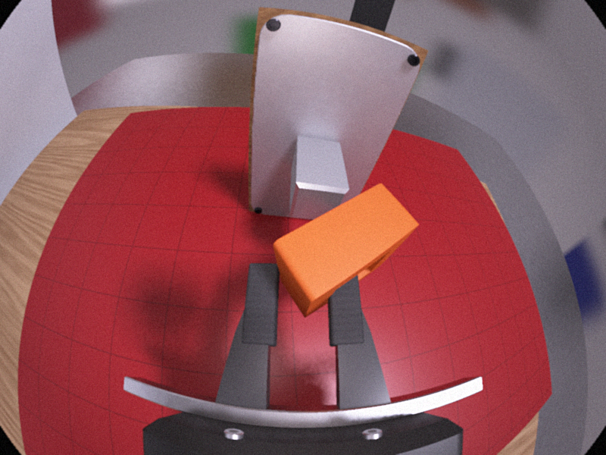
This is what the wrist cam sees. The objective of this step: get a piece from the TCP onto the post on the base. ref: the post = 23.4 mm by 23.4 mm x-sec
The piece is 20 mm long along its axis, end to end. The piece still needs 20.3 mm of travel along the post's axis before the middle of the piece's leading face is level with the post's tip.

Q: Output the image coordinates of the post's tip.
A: [317, 205]
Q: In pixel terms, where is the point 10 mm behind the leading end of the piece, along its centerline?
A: [341, 258]
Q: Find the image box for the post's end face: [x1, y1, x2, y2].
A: [292, 187, 345, 220]
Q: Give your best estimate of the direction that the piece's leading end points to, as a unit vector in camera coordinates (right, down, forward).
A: [-0.54, -0.75, 0.39]
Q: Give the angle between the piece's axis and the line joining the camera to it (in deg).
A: 73.0
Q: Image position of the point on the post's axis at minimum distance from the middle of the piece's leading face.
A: [319, 243]
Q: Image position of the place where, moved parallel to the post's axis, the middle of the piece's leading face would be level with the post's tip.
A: [323, 200]
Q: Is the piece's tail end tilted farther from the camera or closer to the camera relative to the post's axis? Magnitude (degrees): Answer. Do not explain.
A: 10.9 degrees farther
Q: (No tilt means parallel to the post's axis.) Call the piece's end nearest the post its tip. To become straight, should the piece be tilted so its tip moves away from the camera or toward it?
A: It should be tilted so its tip moves away from the camera.
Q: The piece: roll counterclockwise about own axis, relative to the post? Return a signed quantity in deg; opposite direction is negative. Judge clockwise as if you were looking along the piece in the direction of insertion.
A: 10.0
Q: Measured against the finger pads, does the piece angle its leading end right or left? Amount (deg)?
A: 32.8 degrees left
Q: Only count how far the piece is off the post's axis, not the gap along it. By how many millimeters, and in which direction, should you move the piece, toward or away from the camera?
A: 3.8 mm away from the camera
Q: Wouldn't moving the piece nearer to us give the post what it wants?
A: No
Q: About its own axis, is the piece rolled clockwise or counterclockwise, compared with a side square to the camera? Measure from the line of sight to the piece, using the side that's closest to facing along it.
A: clockwise
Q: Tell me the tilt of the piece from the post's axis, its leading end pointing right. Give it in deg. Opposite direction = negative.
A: -31.9
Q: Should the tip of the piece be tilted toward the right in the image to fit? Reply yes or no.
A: yes
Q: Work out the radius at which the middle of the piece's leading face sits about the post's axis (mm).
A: 4.7
